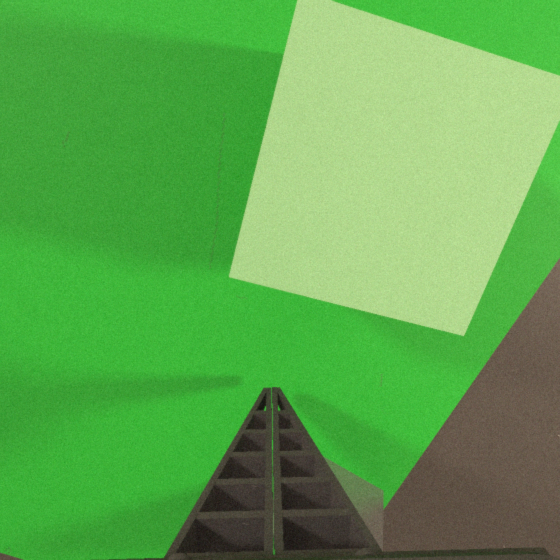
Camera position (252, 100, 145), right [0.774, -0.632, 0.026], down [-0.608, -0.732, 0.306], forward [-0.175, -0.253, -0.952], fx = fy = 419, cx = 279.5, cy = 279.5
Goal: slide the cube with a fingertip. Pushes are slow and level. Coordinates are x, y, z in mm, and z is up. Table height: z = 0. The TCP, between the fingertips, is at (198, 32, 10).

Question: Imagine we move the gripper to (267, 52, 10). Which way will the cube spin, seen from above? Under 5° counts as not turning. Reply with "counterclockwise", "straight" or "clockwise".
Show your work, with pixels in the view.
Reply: The push goes from (271, 392) to (395, 233).
In the view, it goes mostly up.
The center of mass is at (363, 175). Projected to the push's height, it's at (350, 171).
The push's line passes right of the center of mass.
Pushing up, right of the center of mass, turns it counterclockwise.
Answer: counterclockwise

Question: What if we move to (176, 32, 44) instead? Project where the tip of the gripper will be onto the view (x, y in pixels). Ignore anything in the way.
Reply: (218, 495)
